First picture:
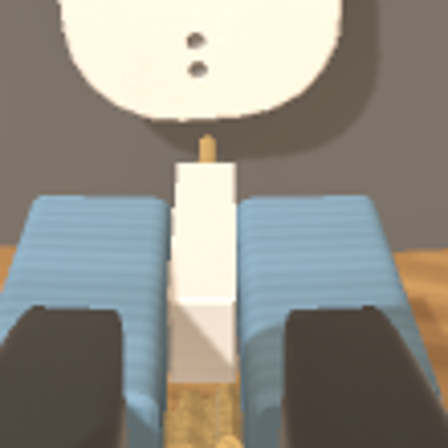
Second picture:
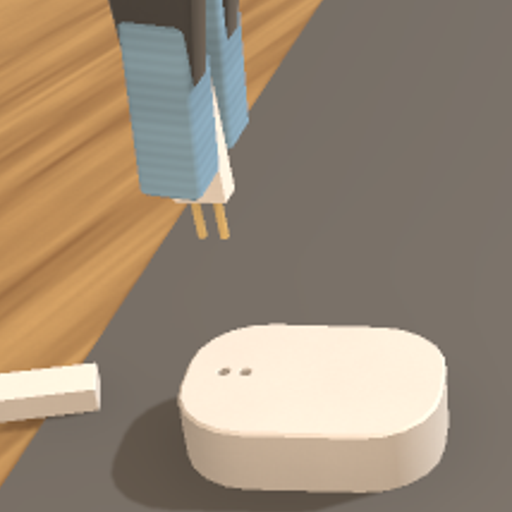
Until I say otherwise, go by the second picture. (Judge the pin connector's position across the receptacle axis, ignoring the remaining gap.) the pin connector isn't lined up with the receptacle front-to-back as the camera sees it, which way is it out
forward, toward the camera
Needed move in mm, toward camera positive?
-1.4 mm
